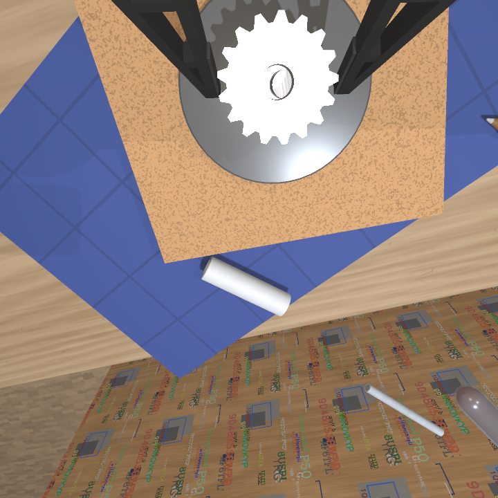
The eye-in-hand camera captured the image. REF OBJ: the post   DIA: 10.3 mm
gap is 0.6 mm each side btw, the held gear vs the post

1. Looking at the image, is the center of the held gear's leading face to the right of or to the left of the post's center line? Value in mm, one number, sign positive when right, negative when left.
-3.8
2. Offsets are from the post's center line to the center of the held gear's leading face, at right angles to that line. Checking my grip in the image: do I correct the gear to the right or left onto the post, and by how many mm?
Right, 3.8 mm
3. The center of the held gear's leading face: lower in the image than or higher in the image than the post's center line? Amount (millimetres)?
0.6 mm higher
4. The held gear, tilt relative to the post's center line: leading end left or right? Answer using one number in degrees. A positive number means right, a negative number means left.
0.0
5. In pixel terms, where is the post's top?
(285, 84)
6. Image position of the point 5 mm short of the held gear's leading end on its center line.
(276, 82)
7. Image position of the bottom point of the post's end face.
(285, 98)
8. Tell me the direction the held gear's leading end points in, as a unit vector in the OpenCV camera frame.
[0.03, -0.42, 0.91]
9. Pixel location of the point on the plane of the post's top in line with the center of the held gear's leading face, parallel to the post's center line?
(275, 82)
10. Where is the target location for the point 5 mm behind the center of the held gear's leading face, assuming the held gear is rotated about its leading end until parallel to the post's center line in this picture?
(276, 82)
